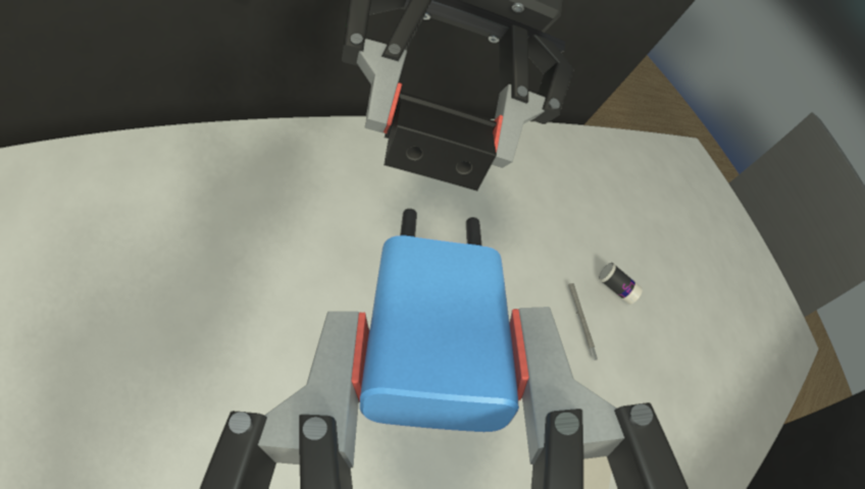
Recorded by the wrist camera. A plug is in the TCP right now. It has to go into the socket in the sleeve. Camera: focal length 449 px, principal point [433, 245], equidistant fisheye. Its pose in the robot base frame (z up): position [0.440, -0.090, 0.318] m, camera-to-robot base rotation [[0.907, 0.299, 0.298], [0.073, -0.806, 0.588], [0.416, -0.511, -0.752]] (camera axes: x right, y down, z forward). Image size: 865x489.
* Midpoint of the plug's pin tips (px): [441, 217]
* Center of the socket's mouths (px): [439, 160]
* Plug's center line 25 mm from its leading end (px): [440, 276]
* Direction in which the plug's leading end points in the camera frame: [0.02, -0.65, 0.76]
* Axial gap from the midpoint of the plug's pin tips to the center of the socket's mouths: 34.2 mm
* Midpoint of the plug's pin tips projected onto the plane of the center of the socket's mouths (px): [441, 152]
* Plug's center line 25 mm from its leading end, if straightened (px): [441, 282]
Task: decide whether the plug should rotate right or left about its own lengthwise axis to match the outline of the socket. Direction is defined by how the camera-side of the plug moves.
Right
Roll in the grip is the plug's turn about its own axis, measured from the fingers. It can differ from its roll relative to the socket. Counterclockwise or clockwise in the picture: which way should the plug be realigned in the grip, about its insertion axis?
counterclockwise
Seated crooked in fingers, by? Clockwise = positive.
+10.1°
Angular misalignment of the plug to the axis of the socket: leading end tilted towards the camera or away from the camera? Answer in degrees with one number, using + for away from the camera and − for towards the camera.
5.5
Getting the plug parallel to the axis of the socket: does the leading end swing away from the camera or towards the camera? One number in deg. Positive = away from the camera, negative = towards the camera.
-5.5
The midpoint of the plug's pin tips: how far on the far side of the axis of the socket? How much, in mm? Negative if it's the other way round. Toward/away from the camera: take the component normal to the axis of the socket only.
-3.6
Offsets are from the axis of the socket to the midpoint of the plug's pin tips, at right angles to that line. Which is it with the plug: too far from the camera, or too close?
Too close to the camera, 3.6 mm.
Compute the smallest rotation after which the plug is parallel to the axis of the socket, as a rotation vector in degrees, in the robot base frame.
[5, 0, 3]
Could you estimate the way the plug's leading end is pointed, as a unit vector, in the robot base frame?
[0.05, 0.97, -0.22]
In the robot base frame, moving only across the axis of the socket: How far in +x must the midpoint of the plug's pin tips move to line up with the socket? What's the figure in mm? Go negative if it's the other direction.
1.0
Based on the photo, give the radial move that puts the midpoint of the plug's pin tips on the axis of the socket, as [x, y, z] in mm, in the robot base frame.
[1.0, -0.5, -3.5]
